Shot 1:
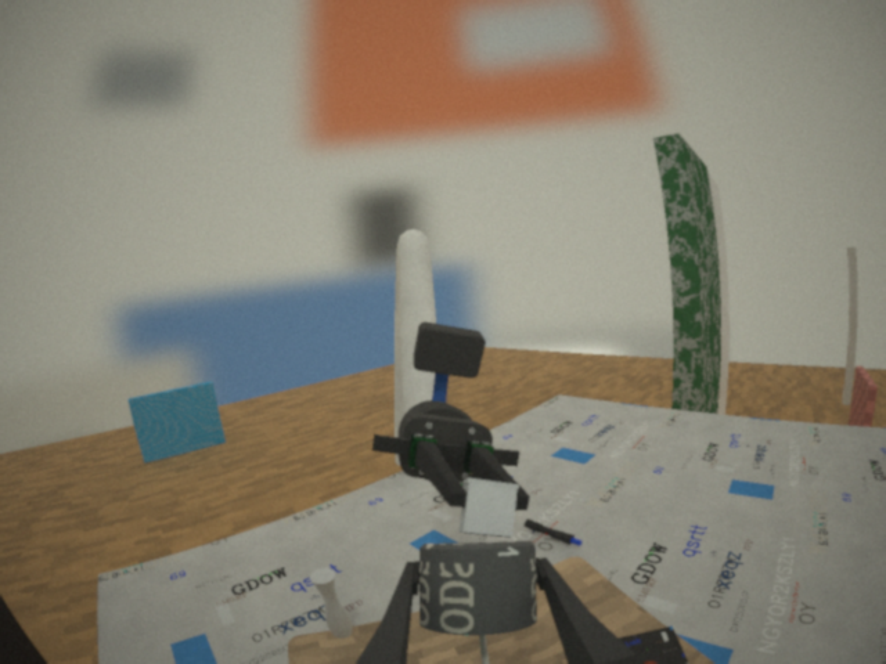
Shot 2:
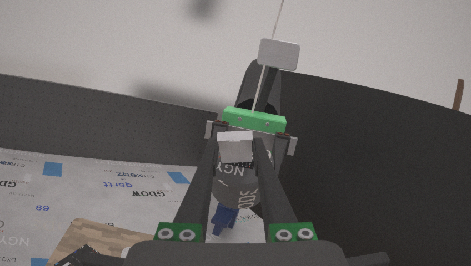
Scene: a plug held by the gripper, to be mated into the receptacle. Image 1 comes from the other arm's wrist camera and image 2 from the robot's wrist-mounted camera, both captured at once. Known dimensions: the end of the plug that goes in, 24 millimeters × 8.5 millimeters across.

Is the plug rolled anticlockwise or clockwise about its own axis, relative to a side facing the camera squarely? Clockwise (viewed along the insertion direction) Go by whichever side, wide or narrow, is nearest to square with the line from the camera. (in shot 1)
Anticlockwise
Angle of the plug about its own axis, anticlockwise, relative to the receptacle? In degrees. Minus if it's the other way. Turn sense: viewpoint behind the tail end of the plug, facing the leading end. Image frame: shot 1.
12
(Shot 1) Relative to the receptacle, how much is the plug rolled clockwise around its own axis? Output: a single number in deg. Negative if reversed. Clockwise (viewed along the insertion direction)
-12
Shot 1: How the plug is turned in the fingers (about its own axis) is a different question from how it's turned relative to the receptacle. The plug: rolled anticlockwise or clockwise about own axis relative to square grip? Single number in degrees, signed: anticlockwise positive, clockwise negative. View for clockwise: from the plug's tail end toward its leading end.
0
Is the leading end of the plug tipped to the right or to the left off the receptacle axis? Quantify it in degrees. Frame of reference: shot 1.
8° left
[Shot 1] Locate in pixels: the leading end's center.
(485, 535)
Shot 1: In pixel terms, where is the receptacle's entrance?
(481, 543)
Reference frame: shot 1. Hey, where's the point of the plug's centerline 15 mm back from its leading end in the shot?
(488, 504)
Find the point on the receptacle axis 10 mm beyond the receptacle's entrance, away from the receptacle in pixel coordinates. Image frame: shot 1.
(480, 522)
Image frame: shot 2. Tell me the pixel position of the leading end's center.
(236, 158)
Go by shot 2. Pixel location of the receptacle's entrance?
(239, 162)
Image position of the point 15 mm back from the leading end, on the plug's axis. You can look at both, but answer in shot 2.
(235, 145)
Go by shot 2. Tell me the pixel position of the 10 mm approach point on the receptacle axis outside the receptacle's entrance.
(240, 154)
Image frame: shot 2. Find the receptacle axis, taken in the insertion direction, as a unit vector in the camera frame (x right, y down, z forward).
[-0.07, 0.70, 0.71]
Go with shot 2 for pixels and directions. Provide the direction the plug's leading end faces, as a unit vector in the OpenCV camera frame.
[0.06, 0.71, 0.70]
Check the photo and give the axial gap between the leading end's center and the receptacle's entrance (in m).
0.0039
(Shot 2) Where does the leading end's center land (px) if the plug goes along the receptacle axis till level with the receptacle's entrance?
(236, 161)
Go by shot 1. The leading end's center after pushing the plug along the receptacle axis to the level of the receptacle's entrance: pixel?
(485, 542)
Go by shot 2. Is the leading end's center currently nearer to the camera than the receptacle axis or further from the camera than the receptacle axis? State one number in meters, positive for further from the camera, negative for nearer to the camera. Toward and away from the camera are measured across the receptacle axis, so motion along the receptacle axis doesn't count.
0.0002
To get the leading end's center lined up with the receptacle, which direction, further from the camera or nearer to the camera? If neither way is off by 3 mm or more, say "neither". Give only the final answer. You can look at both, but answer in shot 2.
neither
